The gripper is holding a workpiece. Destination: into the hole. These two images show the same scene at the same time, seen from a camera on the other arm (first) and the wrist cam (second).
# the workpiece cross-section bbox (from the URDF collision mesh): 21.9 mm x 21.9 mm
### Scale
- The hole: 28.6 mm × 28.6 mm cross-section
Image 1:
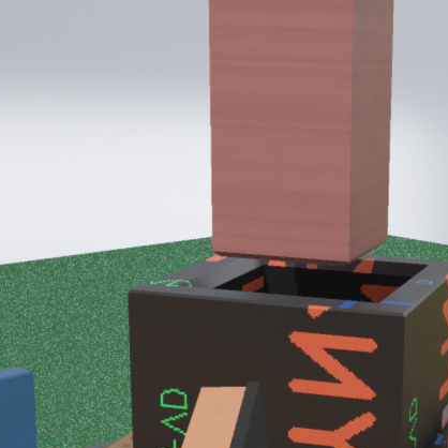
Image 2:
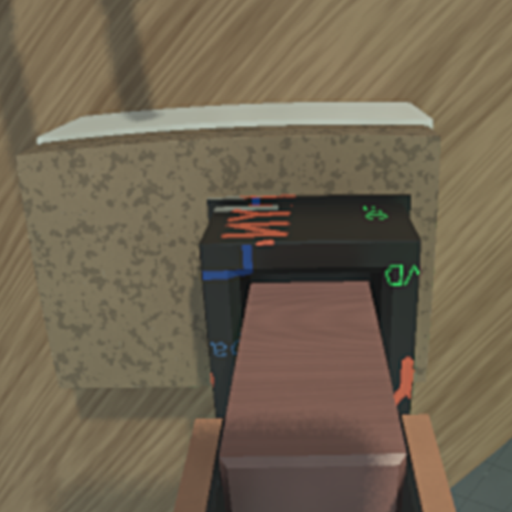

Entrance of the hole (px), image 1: [311, 274]
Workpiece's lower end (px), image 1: [304, 250]
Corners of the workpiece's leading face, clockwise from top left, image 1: [220, 256], [268, 236], [380, 245], [344, 266]
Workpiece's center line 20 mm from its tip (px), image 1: [304, 125]
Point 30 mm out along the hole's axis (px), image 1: [313, 90]
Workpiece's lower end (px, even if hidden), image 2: [310, 332]
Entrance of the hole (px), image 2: [311, 341]
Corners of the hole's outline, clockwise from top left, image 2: [238, 278], [383, 276], [378, 399], [246, 401]
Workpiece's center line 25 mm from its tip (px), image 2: [311, 400]
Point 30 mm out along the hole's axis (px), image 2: [313, 424]
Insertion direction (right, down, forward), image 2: [-0.01, -0.50, 0.87]
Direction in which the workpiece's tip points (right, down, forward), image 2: [-0.01, -0.50, 0.87]
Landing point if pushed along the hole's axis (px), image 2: [310, 322]
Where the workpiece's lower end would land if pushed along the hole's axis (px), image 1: [303, 279]

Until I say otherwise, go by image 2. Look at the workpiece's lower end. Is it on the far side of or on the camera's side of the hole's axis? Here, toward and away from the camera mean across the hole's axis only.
Camera's side

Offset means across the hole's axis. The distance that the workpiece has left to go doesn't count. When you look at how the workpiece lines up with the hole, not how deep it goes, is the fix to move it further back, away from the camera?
Yes

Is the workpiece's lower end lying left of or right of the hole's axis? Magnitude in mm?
0 mm

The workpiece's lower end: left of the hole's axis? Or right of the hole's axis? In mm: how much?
0 mm
